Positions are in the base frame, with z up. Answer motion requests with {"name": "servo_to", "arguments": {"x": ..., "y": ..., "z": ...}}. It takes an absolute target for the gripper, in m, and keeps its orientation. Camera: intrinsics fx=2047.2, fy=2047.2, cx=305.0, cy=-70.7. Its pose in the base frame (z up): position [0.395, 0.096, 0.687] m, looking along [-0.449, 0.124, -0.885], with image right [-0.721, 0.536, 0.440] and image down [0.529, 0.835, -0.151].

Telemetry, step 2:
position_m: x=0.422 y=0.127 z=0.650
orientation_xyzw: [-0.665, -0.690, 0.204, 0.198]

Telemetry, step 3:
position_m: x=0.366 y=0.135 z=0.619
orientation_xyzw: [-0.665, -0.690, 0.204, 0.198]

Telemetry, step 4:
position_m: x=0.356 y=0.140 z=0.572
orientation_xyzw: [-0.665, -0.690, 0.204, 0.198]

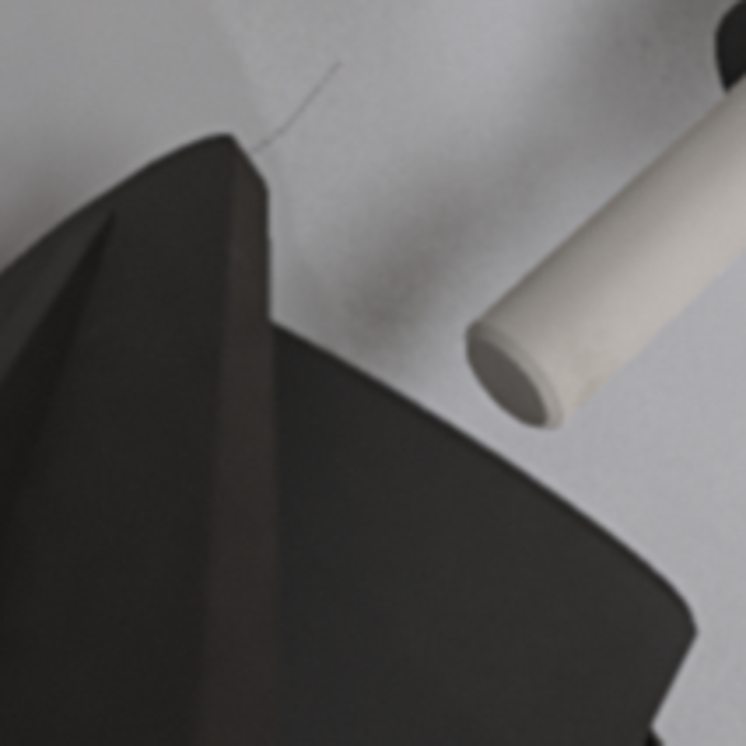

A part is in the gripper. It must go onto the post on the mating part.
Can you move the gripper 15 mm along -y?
{"name": "servo_to", "arguments": {"x": 0.356, "y": 0.125, "z": 0.572}}
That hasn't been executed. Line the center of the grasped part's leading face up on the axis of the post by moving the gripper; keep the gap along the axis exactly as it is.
{"name": "servo_to", "arguments": {"x": 0.356, "y": 0.142, "z": 0.572}}
